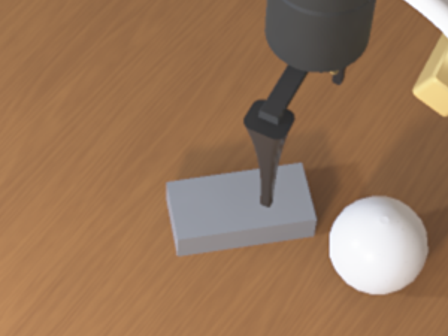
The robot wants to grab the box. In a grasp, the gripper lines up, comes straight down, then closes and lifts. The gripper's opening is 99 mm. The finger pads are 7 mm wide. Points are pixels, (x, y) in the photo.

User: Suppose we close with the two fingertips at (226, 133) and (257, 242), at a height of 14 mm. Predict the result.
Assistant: It's held firmly, and lifts cleanly.
